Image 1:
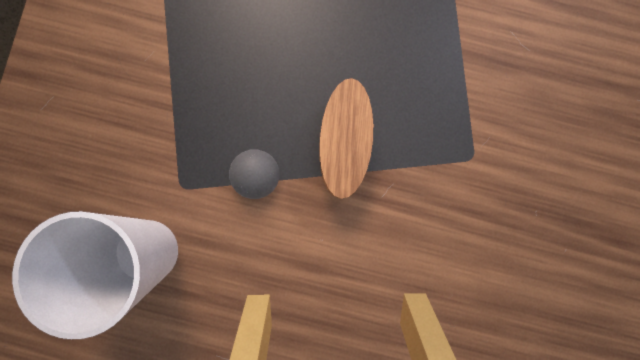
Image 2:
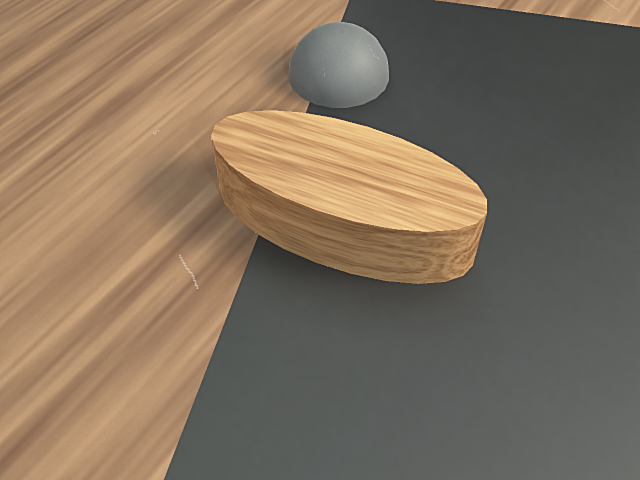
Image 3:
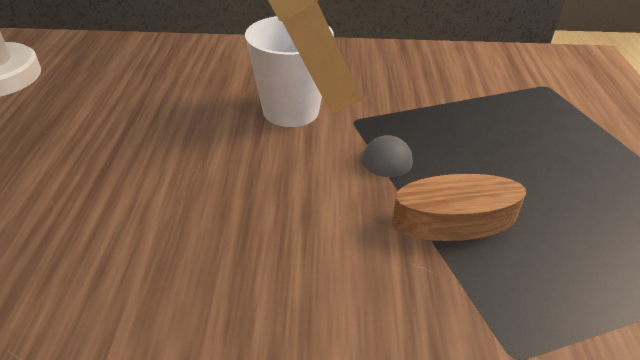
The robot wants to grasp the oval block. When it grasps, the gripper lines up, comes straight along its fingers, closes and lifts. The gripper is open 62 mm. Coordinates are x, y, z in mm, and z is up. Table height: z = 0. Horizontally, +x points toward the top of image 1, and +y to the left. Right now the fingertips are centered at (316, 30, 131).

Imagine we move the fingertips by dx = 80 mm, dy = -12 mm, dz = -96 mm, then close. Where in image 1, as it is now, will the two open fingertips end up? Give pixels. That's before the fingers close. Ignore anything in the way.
(304, 161) and (381, 161)

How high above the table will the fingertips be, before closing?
35 mm

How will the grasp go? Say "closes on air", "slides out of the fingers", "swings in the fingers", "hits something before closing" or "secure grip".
closes on air
